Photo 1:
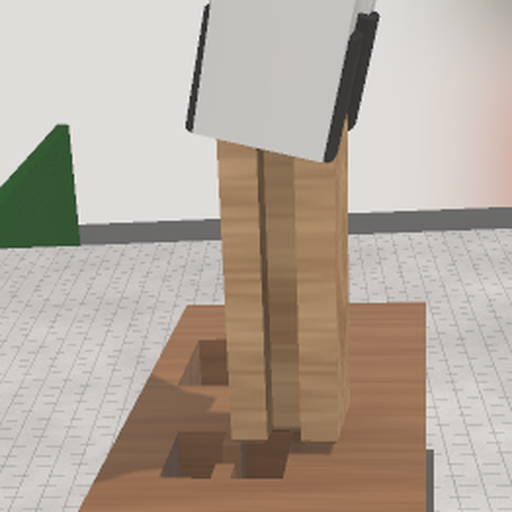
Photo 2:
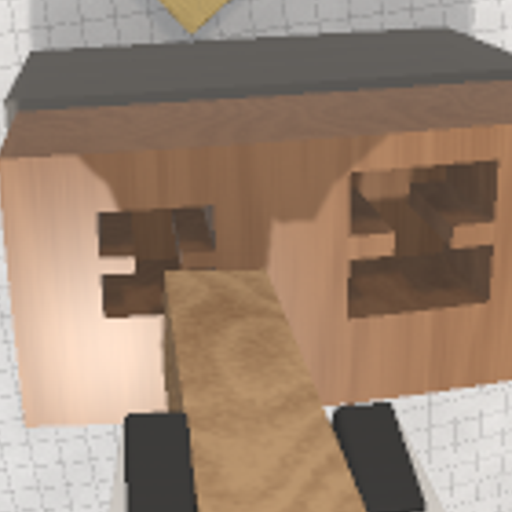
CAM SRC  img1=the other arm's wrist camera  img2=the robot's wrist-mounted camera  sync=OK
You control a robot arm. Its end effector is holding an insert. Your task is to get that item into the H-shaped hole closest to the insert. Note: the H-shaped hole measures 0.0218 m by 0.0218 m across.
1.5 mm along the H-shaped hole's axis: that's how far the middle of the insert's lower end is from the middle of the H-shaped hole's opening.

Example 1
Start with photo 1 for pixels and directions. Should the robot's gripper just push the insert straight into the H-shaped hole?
No. Twist the insert 4° counterclockwise, as seen from its tail end. Move the insert 0.012 m left and 0.009 m to the near side. Then slide it straight in.

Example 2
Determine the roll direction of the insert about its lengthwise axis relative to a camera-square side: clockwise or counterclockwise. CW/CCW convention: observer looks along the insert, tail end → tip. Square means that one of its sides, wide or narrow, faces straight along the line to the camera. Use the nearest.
clockwise
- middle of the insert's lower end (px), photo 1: (292, 426)
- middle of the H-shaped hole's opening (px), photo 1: (228, 454)
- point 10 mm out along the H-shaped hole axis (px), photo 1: (225, 401)
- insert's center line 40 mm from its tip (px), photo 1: (285, 206)
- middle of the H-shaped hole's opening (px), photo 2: (157, 263)
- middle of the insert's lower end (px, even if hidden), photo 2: (212, 314)
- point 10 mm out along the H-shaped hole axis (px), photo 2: (160, 284)
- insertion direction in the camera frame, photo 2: [0.00, -0.18, 0.98]
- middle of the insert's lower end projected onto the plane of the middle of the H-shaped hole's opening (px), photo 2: (211, 310)
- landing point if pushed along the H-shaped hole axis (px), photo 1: (292, 434)

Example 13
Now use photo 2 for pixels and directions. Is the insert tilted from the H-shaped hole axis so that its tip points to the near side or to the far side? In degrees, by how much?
0°

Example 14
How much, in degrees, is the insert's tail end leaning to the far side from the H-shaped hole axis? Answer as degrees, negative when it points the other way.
0
